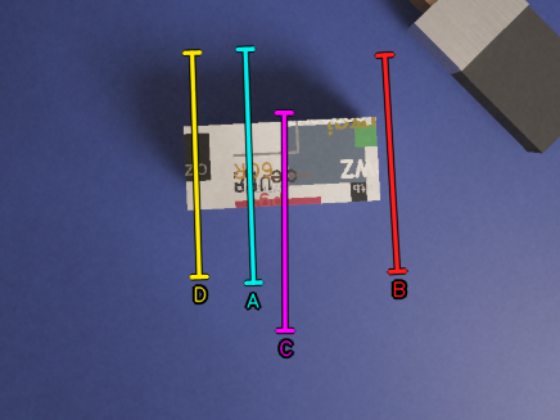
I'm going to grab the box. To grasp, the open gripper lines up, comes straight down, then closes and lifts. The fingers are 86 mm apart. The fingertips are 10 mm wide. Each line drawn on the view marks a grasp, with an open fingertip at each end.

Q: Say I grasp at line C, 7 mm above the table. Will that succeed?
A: Yes
